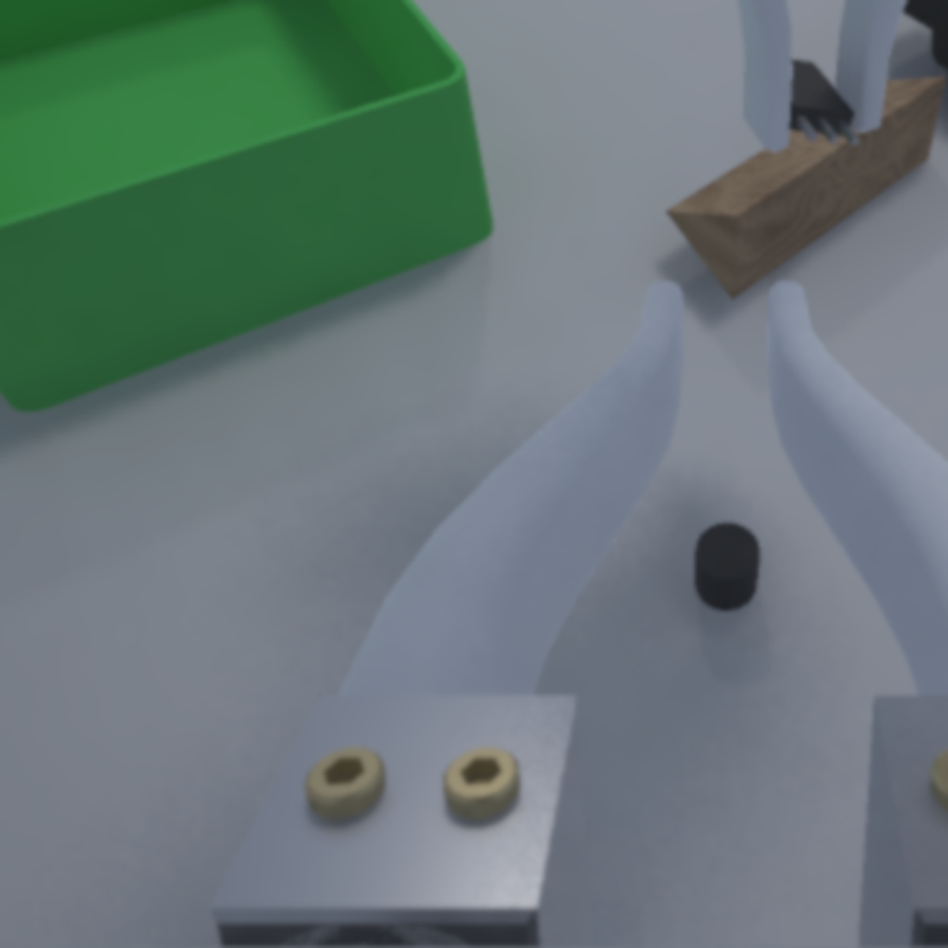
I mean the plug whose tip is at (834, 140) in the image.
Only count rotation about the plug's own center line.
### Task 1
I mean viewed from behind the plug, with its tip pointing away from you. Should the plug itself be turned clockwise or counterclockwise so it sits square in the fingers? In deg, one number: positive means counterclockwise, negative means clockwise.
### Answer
-18
